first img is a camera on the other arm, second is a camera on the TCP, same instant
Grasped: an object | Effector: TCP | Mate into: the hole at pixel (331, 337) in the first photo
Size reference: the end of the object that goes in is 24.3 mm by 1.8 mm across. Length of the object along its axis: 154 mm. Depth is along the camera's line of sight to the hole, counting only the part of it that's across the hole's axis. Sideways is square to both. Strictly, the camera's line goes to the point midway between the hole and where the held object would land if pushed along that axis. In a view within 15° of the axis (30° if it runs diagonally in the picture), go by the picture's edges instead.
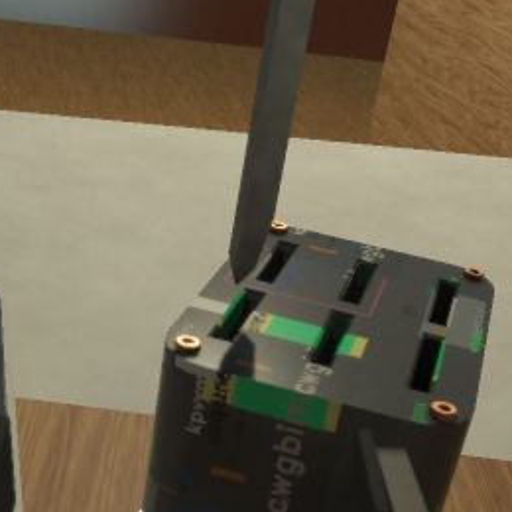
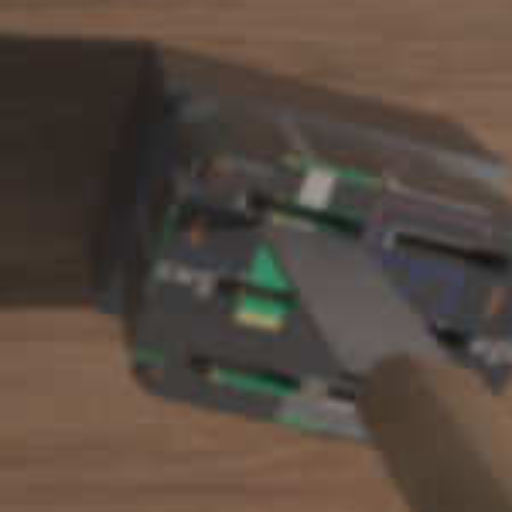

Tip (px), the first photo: (245, 275)
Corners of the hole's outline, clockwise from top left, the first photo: (334, 311), (352, 315), (328, 366), (308, 361)
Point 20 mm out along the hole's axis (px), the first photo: (353, 241)
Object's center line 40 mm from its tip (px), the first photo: (283, 61)
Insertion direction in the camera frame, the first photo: [-0.14, 0.83, 0.54]
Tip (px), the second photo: (304, 230)
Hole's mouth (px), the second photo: (272, 297)
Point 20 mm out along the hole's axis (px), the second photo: (292, 337)
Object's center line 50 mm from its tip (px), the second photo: (374, 335)
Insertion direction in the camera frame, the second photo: [-0.02, -0.46, 0.89]
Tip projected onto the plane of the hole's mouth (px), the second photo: (294, 215)
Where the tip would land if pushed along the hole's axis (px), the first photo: (237, 317)
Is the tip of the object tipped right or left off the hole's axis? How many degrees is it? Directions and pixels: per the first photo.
0 deg
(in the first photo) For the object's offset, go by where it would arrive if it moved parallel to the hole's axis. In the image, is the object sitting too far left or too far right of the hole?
Left
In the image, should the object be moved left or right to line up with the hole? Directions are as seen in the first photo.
Right
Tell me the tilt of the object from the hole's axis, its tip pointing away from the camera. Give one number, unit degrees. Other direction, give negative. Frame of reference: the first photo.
-1
